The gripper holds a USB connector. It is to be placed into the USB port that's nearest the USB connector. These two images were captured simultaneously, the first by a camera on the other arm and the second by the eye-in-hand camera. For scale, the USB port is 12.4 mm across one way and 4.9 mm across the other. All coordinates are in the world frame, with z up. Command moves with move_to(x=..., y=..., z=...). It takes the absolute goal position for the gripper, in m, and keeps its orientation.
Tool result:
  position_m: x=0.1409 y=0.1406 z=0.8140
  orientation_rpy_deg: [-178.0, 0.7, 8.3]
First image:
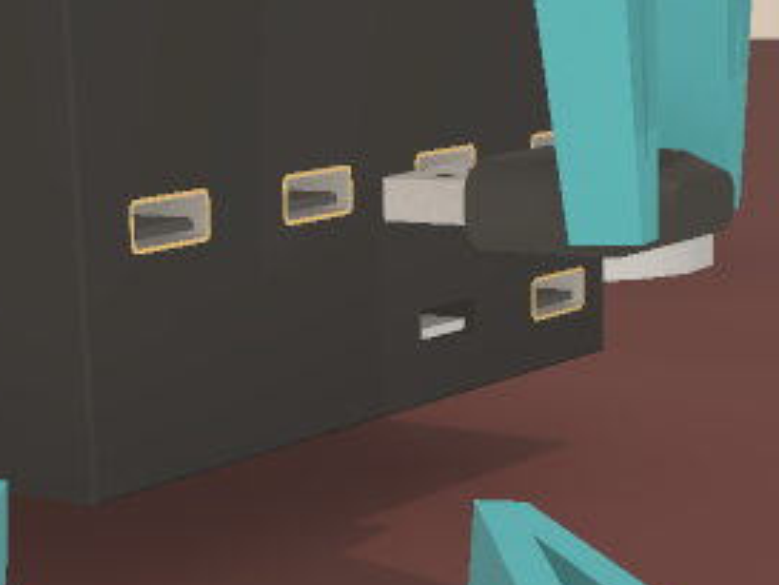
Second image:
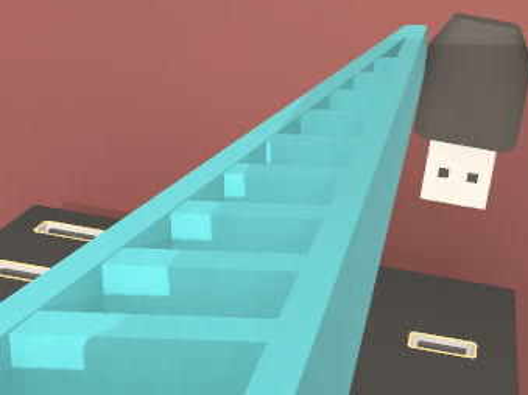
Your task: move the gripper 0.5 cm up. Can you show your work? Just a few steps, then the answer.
Now at x=0.1409 y=0.1406 z=0.8140
Move by x=0.0000 y=0.0000 z=0.0050
x: 0.1409 + 0.0000 = 0.1409
y: 0.1406 + 0.0000 = 0.1406
z: 0.8140 + 0.0050 = 0.8190
So: move_to(x=0.1409, y=0.1406, z=0.8190)
